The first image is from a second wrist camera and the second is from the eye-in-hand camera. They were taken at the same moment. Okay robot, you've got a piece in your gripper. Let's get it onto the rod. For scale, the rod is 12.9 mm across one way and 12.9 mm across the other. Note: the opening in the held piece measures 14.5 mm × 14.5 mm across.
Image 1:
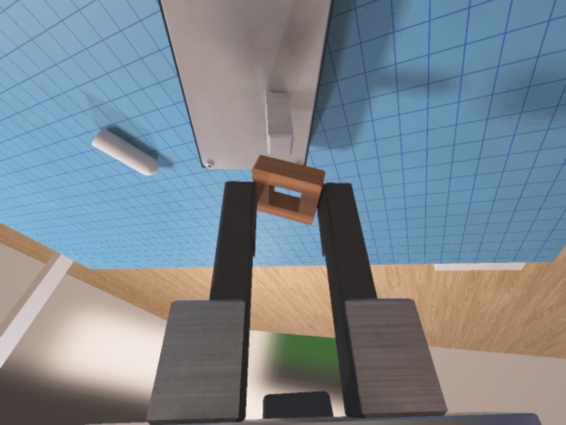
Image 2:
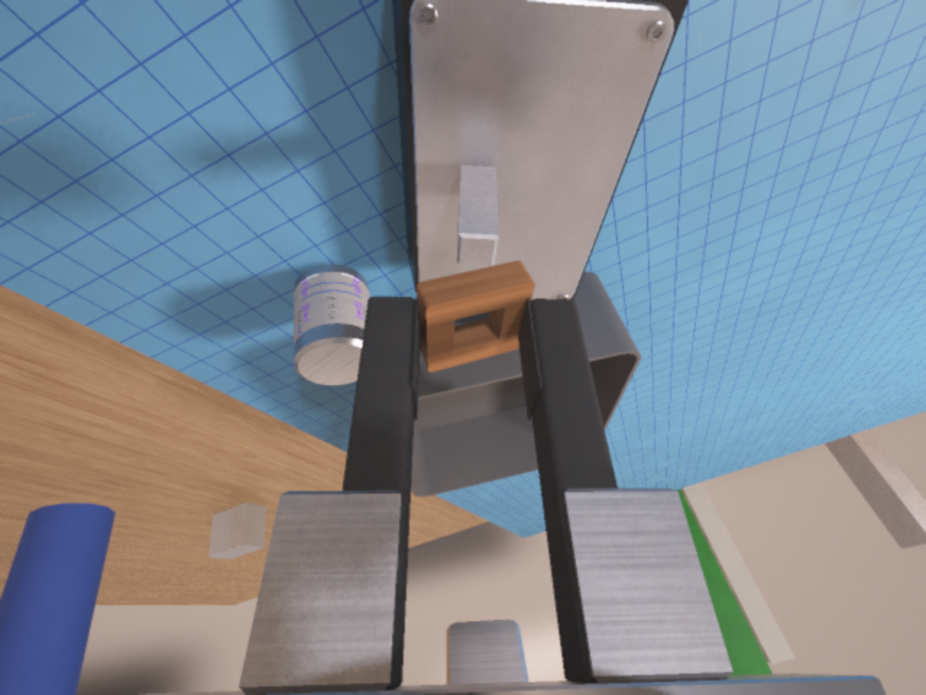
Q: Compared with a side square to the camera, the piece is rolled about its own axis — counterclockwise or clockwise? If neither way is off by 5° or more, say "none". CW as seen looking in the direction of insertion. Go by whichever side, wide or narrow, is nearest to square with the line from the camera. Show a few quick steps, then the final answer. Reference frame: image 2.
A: Across its leading end, its midline runs from (418, 319) to (514, 296)
Square to the camera, that would run from (421, 329) to (514, 285)
So it's rolled about 19° clockwise
Answer: clockwise
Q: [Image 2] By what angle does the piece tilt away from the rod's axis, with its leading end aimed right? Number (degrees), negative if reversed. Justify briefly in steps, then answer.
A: Leading end at (467, 307)
10 mm back along its center line: (479, 333)
If it were straight, that would be at (467, 334)
The difference has a component of 12.8 px right
At about 3.6 px/mm, that's 12.8 / 3.6 = 3.6 mm
Its tail end leans asin(3.6 / 10) = 21° that way, so its leading end points left
Answer: -21
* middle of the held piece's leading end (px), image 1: (289, 185)
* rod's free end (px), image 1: (280, 146)
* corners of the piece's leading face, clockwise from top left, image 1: (258, 153), (326, 170), (315, 211), (260, 196)
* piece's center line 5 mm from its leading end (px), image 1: (286, 192)
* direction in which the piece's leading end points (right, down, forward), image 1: [0.29, -0.78, 0.56]
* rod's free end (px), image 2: (476, 251)
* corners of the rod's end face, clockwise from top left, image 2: (461, 237), (495, 239), (491, 264), (459, 262)
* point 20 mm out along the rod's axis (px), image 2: (476, 297)
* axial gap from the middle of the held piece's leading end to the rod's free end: 25.5 mm
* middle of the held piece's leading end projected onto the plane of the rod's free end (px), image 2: (468, 247)
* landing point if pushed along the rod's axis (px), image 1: (285, 148)
